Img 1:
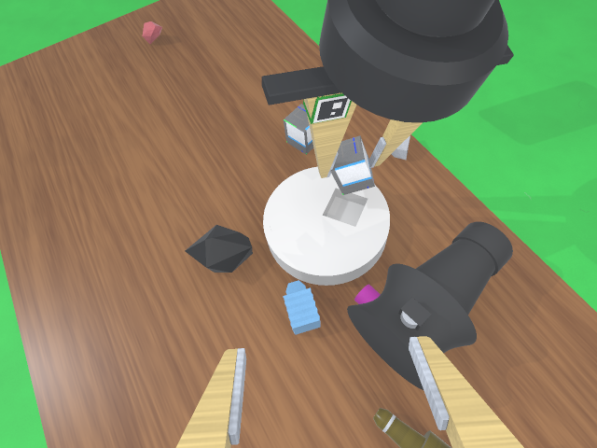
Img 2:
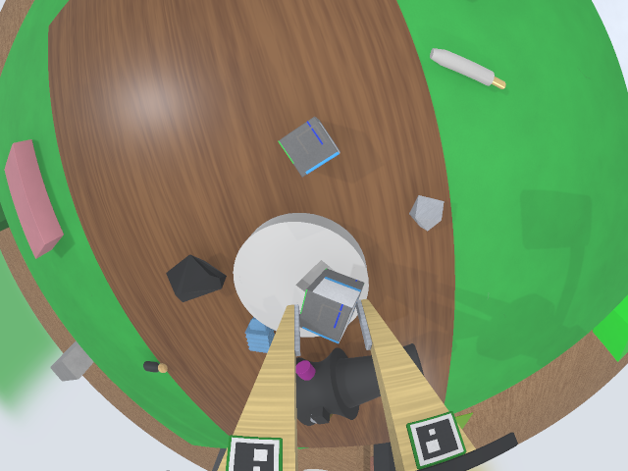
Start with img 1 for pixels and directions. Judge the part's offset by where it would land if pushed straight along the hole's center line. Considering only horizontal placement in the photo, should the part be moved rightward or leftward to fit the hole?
It should be moved leftward.
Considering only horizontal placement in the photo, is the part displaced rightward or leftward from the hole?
It's displaced rightward.
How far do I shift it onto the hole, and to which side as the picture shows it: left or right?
6.3 mm to the left
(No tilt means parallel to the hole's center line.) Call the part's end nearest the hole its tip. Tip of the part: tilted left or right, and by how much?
Right by 17°
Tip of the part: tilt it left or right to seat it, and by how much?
Left by 17°
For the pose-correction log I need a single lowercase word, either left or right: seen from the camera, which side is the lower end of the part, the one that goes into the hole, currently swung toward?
right
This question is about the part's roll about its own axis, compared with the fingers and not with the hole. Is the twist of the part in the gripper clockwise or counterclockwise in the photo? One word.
clockwise
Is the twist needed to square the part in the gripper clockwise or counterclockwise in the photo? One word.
counterclockwise
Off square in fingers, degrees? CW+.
+17°
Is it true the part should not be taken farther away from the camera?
Yes
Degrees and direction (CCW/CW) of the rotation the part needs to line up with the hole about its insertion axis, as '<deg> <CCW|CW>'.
28 CW
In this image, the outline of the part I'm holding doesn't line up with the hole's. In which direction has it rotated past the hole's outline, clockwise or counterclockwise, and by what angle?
Counterclockwise, 28°.
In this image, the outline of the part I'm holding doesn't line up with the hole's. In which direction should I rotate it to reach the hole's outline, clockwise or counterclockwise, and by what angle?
Clockwise, 28°.
